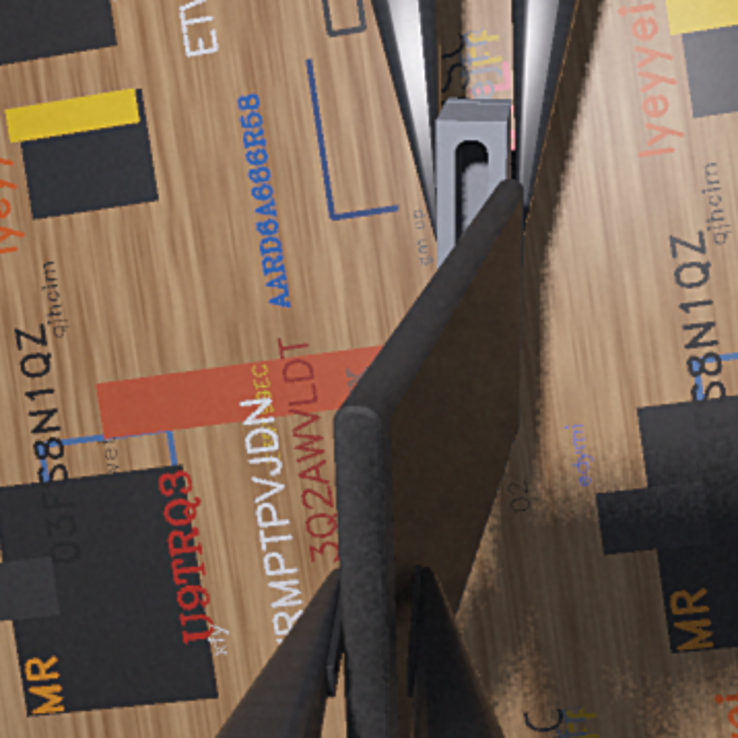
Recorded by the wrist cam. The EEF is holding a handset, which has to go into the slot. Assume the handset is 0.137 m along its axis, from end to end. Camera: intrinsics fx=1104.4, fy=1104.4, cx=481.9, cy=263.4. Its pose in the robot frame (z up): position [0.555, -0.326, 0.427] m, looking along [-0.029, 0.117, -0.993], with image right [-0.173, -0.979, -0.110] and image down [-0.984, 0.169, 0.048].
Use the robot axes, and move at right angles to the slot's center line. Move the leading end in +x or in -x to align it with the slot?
+x
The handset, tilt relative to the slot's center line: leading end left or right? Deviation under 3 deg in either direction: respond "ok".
right
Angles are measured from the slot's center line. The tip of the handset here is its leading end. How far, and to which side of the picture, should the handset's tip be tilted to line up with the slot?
6.8° to the left
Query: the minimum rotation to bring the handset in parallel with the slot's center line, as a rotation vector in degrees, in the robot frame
[6, -1, 2]
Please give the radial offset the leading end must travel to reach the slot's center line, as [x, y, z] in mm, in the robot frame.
[10.4, 8.2, 2.9]
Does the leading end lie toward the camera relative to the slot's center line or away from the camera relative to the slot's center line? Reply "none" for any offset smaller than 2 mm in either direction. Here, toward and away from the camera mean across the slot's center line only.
away
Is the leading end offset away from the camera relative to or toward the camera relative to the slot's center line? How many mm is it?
away, 7.4 mm
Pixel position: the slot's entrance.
(471, 274)
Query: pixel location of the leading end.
(509, 308)
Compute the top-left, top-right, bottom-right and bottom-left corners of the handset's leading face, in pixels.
(499, 182), (521, 183), (518, 425), (497, 424)
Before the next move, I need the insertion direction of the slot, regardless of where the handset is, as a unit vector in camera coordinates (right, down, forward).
[0.06, -0.31, 0.95]
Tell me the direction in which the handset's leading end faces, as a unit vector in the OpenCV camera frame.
[0.18, -0.30, 0.94]
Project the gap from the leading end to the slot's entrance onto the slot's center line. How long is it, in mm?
0.7 mm
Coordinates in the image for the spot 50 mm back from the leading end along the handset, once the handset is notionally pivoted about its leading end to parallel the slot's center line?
(501, 387)
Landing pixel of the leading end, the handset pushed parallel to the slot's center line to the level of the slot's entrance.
(509, 307)
